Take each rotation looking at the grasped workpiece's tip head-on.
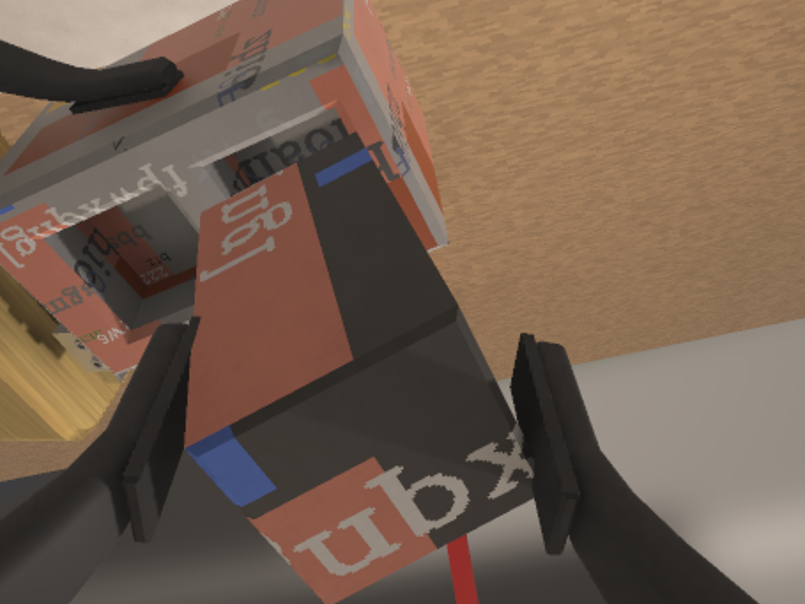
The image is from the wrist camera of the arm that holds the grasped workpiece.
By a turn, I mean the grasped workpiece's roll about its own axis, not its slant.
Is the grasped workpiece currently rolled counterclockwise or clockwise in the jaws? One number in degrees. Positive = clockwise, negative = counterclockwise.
28.9
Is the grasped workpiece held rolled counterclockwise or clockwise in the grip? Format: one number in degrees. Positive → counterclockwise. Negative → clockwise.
-28.9
